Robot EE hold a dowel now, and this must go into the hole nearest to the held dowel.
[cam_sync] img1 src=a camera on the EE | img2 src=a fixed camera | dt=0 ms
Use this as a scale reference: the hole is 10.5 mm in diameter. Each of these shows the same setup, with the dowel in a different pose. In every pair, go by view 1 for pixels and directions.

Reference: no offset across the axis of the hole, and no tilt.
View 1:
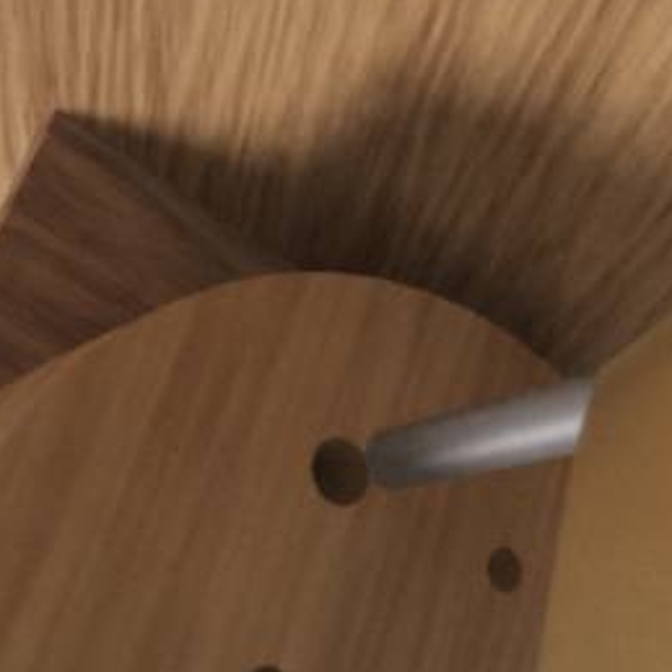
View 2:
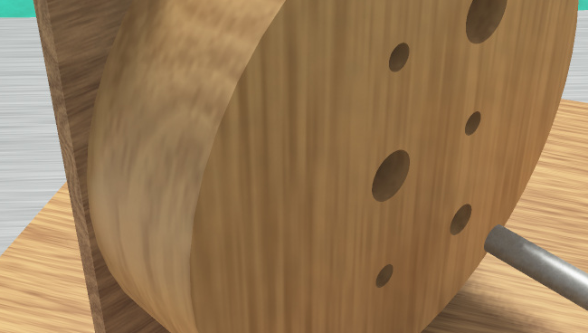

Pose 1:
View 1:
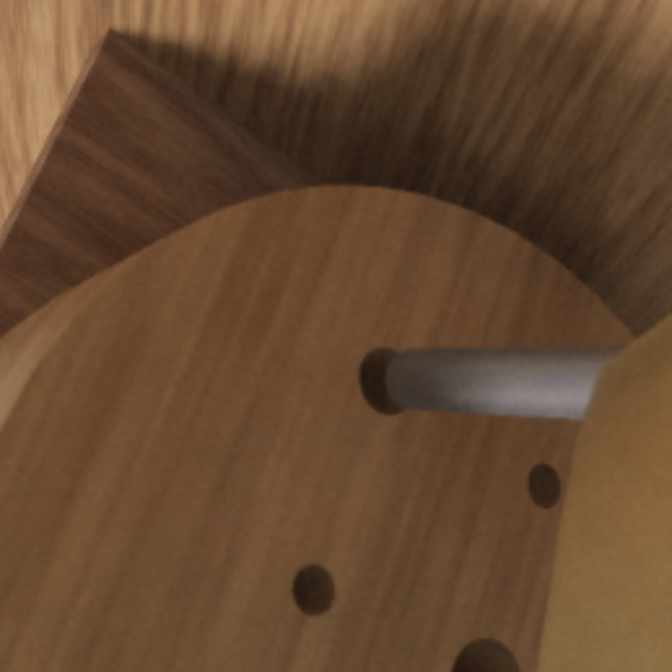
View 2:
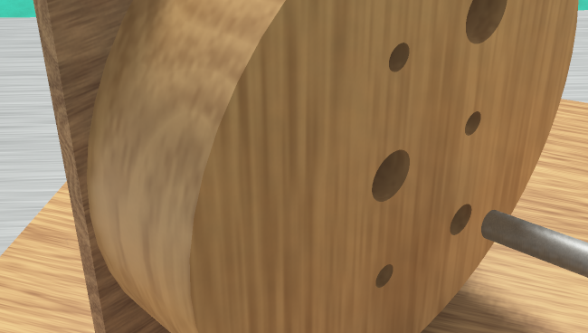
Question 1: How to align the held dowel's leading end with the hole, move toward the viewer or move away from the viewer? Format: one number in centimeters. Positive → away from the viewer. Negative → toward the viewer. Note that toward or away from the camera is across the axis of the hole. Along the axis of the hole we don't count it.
+0.31
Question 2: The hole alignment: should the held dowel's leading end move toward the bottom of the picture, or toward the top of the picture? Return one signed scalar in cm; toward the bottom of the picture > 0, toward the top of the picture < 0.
-0.08
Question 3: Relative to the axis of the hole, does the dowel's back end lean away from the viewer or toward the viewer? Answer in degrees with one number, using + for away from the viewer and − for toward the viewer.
-7
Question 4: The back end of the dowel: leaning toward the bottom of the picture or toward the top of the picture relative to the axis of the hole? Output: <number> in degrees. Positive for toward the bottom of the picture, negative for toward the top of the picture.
+10
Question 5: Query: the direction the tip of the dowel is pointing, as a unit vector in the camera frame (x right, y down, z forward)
[-0.51, -0.03, 0.86]

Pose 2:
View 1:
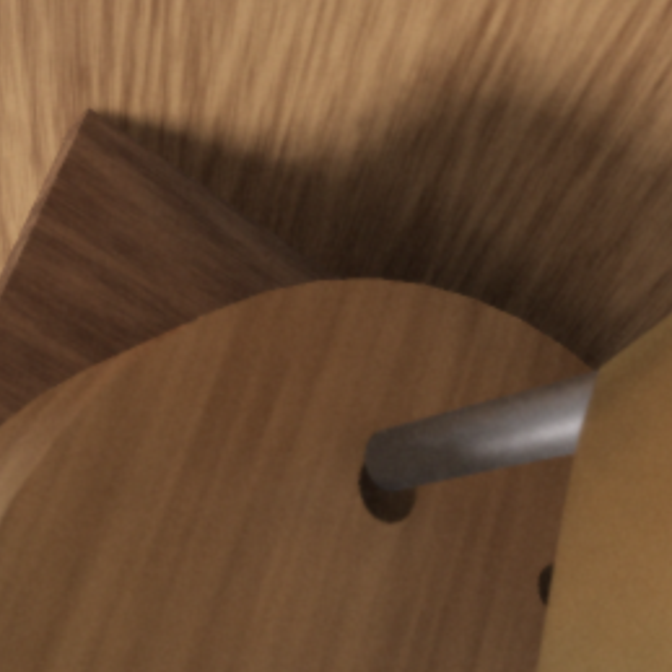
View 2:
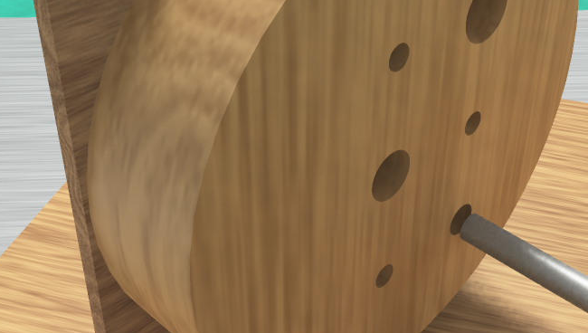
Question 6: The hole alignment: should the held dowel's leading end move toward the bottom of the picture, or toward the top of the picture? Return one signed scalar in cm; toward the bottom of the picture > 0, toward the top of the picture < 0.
+0.37
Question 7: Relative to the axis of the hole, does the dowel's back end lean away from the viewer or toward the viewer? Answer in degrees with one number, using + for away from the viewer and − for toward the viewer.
0
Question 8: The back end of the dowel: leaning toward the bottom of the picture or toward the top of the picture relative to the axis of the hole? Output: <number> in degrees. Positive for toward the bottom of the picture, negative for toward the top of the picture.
0
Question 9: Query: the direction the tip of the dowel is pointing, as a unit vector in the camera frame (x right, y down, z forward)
[-0.58, 0.17, 0.80]
